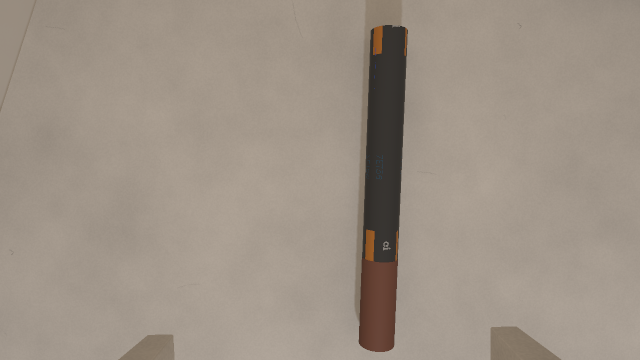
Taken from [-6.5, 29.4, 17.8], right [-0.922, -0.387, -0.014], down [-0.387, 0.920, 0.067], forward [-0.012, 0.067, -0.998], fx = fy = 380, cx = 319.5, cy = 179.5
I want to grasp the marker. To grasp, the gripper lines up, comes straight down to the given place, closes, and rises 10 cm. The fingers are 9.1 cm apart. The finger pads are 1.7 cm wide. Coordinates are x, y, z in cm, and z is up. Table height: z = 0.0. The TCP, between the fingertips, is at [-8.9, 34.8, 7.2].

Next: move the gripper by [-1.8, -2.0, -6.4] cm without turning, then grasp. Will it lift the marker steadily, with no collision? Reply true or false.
true
